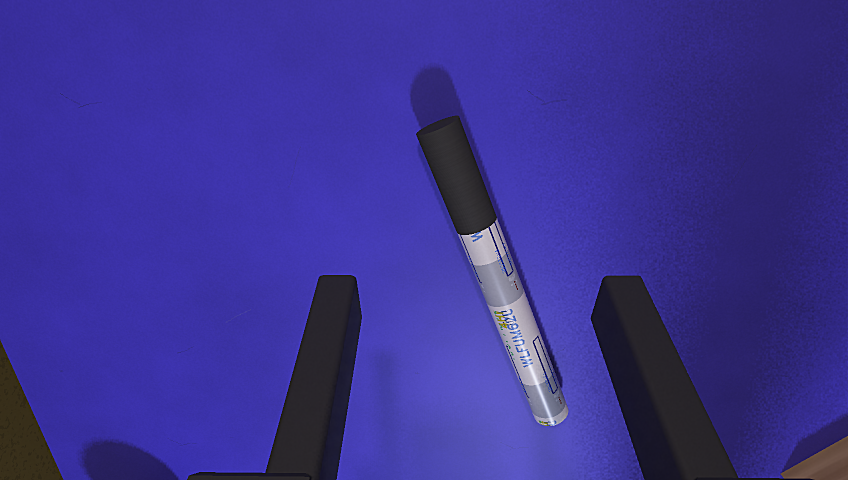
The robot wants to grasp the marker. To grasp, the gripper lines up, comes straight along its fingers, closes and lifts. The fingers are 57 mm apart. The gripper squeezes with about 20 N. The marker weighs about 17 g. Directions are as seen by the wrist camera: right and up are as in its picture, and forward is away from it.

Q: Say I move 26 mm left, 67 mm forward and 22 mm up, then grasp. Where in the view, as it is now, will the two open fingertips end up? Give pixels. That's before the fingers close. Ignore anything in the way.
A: (315, 218) and (462, 217)

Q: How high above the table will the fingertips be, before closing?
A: 5 mm

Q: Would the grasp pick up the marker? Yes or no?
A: No

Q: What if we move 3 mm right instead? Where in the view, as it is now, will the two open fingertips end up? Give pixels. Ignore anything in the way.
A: (373, 294) and (608, 294)
